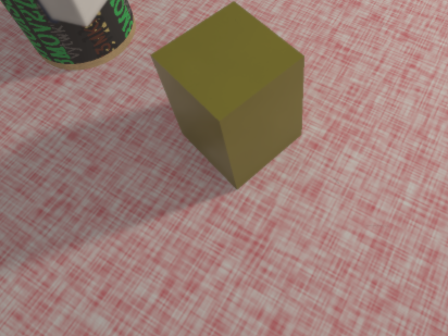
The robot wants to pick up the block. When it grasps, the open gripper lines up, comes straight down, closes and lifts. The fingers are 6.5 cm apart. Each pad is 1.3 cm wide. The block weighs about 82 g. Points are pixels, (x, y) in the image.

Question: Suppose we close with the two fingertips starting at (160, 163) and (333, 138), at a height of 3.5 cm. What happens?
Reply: It slips out as the fingers close.
